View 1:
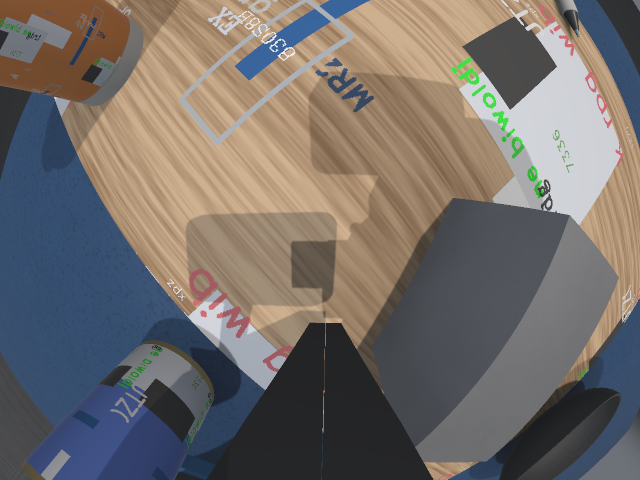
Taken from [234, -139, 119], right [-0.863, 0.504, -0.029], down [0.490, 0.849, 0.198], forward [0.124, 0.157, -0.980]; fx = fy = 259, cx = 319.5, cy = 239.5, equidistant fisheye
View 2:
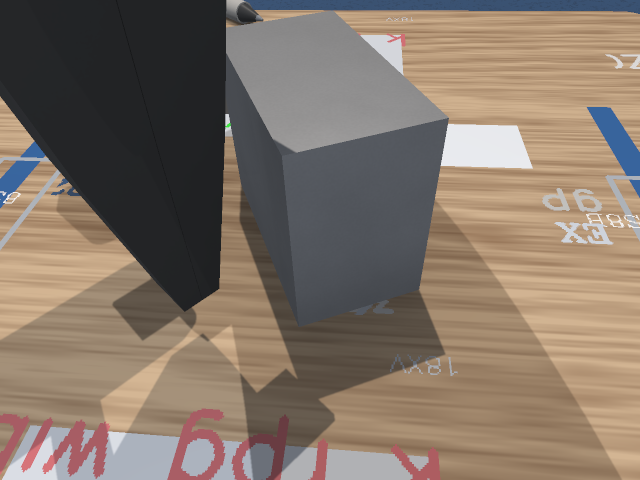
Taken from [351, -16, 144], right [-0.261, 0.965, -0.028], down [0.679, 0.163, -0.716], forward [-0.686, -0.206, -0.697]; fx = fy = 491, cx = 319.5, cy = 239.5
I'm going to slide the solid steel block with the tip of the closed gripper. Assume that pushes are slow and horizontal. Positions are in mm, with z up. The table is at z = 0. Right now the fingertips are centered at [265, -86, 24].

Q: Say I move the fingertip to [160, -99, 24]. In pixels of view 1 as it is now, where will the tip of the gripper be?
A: [516, 191]

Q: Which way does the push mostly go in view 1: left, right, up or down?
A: right

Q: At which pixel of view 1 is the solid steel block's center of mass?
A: [482, 326]

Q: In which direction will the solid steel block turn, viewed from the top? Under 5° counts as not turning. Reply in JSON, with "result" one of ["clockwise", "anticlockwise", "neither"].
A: {"result": "clockwise"}

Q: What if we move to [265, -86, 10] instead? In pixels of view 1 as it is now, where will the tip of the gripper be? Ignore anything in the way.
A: [325, 320]

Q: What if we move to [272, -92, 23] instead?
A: [304, 331]

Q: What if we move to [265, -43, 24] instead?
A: [368, 396]

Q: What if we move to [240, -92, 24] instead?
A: [372, 298]
